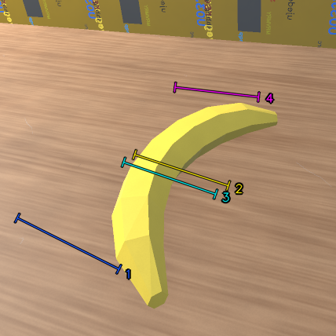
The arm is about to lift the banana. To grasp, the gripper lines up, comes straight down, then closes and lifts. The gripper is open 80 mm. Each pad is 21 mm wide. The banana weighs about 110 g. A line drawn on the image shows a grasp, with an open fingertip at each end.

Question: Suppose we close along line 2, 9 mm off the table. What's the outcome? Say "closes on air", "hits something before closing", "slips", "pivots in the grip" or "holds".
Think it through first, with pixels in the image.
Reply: Open fingertips: [134, 154] and [228, 185]
Way in: clear.
The fingers overlap it by 19 mm from their tips.
Width at the pads: 35 mm
Once gripped, the pads press on it about 5° from head-on.
Weight: about 110 g
Center of mass: [180, 163], 12 mm horizontally from the middle of where it's gripped
The pads can hold that.
Answer: holds
